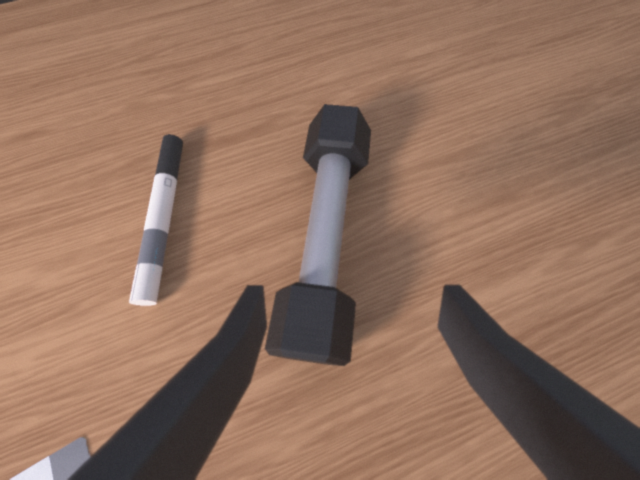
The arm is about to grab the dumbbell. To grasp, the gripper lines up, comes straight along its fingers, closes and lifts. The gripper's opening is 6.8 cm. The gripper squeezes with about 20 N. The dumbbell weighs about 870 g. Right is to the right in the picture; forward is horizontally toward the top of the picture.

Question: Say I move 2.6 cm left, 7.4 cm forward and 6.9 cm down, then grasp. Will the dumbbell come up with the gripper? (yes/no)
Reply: yes

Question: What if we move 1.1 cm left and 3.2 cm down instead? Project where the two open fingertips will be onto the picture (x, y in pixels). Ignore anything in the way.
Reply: [255, 320] and [395, 320]

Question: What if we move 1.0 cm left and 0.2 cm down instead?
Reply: [241, 308] and [412, 308]

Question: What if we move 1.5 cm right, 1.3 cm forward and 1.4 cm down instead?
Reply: [305, 285] and [457, 285]

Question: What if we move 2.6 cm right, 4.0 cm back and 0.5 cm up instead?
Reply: [335, 428] and [549, 430]
